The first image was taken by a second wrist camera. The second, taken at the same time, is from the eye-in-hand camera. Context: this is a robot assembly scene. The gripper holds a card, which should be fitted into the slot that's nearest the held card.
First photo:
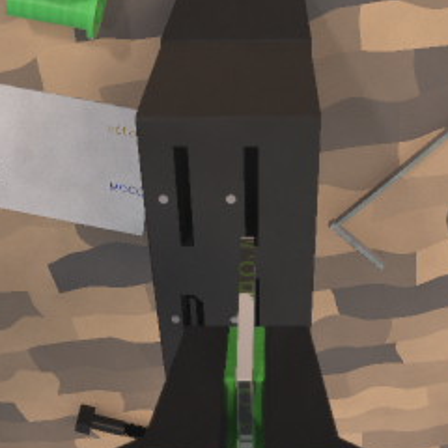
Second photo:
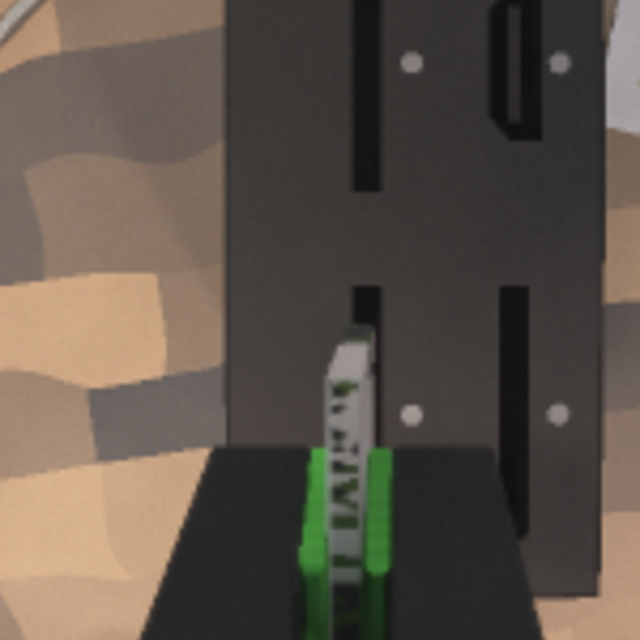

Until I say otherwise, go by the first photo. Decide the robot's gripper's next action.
It's lined up and straight, so slide it straight in.
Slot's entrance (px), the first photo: [251, 198]
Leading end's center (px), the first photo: [248, 292]
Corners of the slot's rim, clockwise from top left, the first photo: [243, 146], [258, 146], [258, 246], [245, 246]
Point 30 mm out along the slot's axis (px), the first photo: [248, 291]
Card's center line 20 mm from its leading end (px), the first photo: [247, 375]
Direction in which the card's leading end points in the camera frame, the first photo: [-0.01, -0.55, 0.84]
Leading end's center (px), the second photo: [360, 474]
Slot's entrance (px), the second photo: [367, 414]
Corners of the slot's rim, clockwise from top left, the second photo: [351, 286], [382, 286], [382, 539], [352, 539]
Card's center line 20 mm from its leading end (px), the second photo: [352, 531]
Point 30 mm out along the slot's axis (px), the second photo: [360, 472]
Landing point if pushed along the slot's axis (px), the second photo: [367, 415]
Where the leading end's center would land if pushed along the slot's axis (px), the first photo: [251, 198]
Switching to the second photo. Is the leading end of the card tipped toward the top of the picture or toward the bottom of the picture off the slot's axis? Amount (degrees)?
0°
